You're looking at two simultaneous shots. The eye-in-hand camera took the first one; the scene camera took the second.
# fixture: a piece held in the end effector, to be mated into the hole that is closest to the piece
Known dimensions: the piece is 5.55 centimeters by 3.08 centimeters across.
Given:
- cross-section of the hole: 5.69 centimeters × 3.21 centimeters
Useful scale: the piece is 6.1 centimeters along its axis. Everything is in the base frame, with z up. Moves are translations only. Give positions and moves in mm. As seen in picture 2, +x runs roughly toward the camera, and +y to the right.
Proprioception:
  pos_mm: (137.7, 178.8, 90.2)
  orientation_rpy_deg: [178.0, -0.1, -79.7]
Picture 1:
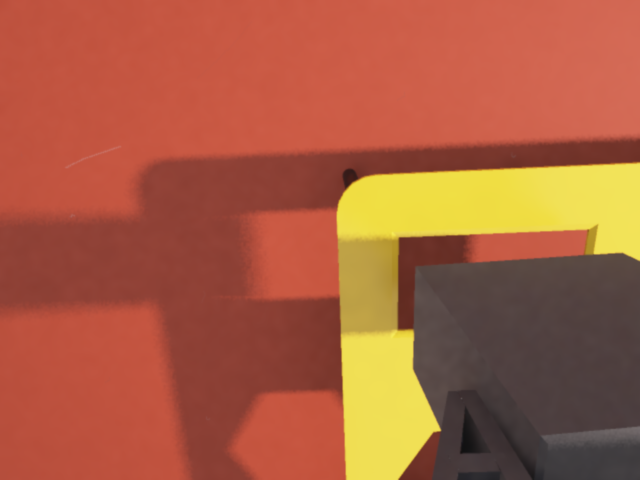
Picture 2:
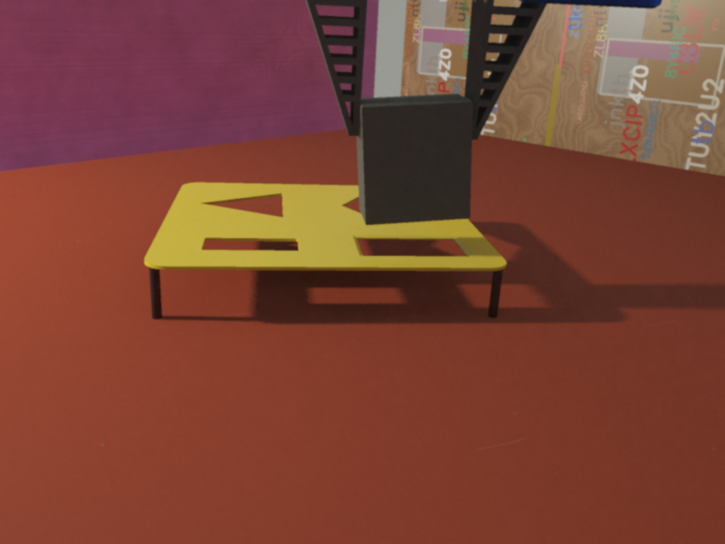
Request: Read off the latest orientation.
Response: [178.0, -0.1, -79.7]
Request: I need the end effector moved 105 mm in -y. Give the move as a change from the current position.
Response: (0.0, -105.0, 0.0)
